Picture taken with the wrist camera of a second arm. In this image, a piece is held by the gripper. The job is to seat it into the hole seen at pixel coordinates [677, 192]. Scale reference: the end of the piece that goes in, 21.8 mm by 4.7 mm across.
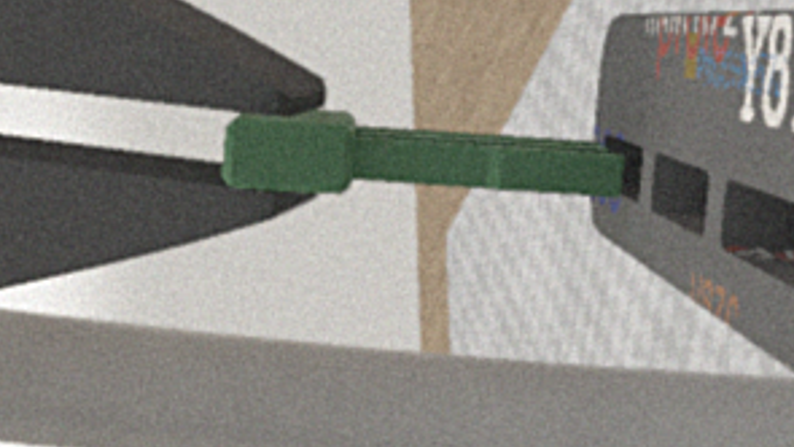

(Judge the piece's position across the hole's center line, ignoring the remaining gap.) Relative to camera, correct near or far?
Near
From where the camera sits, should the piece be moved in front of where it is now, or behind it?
in front
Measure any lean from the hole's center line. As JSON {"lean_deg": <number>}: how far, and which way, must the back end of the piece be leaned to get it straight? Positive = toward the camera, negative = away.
{"lean_deg": 2}
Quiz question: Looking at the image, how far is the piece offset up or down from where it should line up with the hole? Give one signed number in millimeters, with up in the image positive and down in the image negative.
+2 mm
